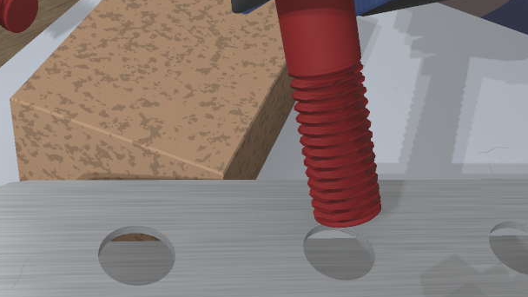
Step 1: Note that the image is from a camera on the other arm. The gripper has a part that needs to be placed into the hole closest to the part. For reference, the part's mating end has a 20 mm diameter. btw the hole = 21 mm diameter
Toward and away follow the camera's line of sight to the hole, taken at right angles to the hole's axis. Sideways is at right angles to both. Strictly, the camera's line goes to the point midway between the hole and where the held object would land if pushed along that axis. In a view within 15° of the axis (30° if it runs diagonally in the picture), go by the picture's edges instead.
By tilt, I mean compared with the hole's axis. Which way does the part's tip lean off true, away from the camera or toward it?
Toward
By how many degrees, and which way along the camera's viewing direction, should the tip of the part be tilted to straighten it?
16° away from the camera
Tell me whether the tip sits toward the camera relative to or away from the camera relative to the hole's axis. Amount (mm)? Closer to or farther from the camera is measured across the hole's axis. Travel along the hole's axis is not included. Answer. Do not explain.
8 mm away
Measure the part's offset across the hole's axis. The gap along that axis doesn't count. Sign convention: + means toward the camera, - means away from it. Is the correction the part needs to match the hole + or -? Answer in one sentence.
The correction is +.
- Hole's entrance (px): (339, 250)
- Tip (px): (347, 212)
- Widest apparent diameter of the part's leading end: 64 px
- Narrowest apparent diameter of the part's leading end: 27 px
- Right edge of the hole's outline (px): (373, 263)
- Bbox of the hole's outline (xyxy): [303, 223, 374, 280]
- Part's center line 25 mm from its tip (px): (334, 130)
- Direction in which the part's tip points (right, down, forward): [0.21, 0.87, 0.44]
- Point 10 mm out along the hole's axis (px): (347, 228)
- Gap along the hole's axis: 7 mm
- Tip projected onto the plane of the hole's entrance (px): (341, 229)
